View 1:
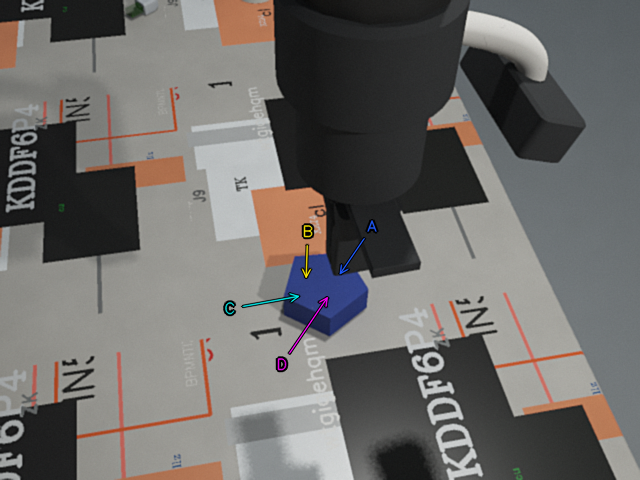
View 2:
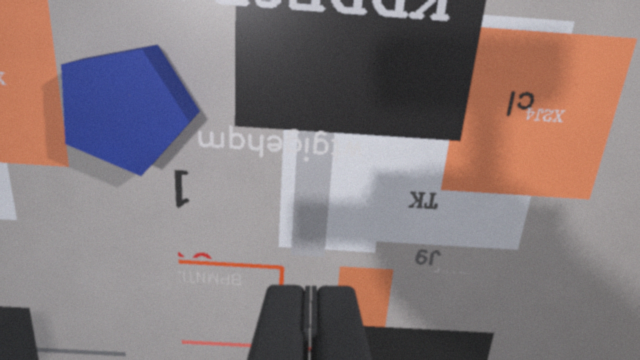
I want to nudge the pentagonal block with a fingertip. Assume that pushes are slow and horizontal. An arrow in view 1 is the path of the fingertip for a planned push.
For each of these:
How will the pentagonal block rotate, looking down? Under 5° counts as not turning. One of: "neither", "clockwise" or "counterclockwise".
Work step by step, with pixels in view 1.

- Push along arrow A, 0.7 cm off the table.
Center of mass: (324, 291)
Path: (364, 238) to (340, 273)
Looking along the push, its line passes 0.1 cm left of the center of mass.
That leaves almost no lever to turn it.
Answer: neither
